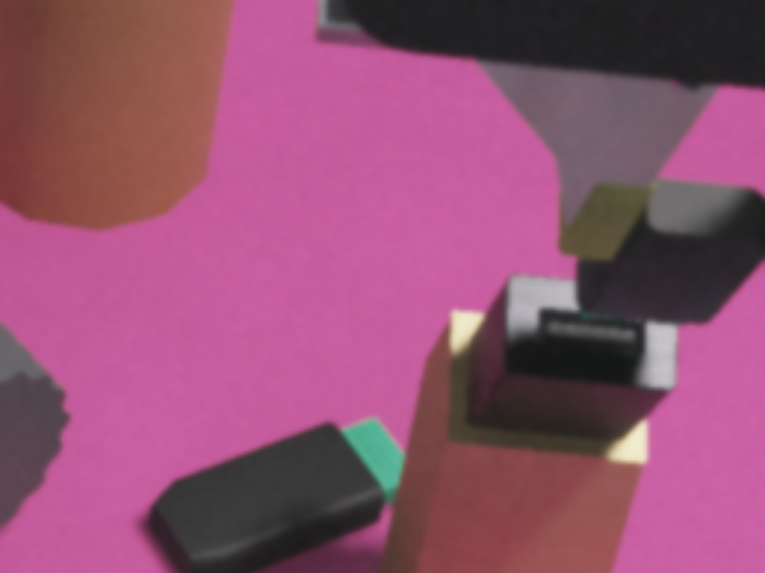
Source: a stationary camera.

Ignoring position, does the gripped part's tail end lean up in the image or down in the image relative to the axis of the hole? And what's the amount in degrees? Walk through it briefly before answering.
Leading end at (633, 303)
30 mm back along its center line: (675, 248)
If it were straight, that would be at (675, 252)
The difference has a component of 3.2 px up in the image
At about 6.97 px/mm, that's 3.2 / 6.97 = 0.5 mm
Its tail end leans asin(0.5 / 30) = 1° that way, so its leading end points down in the image
Final answer: 1 deg up
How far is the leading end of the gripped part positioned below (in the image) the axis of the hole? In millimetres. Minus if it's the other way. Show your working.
Leading end at (633, 303), hole at (592, 331)
Gap along the axis ≈ 10.8 mm
Pushed straight in, it lands at (619, 321)
Its miss has a component of 10.8 px up in the image
Scale that way ≈ 6.5 px/mm
Offset = 10.8 / 6.5 = 1.7 mm
Final answer: -1.7
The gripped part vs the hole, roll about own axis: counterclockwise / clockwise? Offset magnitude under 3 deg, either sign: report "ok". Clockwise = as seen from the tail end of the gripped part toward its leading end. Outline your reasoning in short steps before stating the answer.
Across its leading end, its midline runs from (578, 298) to (687, 309)
Matched to the hole, that would run from (578, 298) to (687, 309)
So it's rolled about 0°
Final answer: ok
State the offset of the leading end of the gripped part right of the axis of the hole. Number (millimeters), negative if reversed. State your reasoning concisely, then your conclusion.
Leading end at (633, 303), hole at (592, 331)
Gap along the axis ≈ 10.8 mm
Pushed straight in, it lands at (619, 321)
Its miss has a component of 27.7 px right
Scale that way ≈ 6.52 px/mm
Offset = 27.7 / 6.52 = 4.2 mm
Final answer: 4.2
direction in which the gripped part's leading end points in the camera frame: [-0.08, 0.40, 0.91]
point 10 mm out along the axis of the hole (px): (604, 315)
